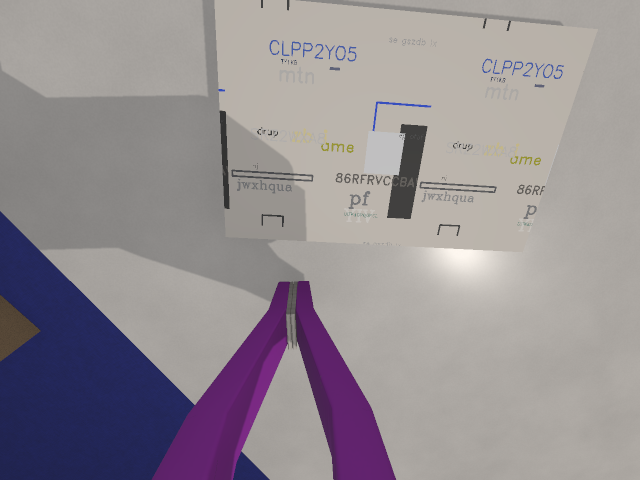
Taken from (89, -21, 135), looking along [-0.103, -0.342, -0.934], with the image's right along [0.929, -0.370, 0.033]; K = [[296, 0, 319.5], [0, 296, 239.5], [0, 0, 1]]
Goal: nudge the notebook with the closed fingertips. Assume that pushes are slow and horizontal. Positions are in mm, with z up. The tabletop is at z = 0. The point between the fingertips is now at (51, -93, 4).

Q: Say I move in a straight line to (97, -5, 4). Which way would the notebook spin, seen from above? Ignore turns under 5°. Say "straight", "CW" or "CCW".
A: CW

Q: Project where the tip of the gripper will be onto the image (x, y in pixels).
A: (311, 80)

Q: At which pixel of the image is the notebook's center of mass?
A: (389, 142)

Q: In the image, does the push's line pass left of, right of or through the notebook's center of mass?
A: Left of it

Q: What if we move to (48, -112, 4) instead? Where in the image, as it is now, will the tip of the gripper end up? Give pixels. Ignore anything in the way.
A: (302, 328)
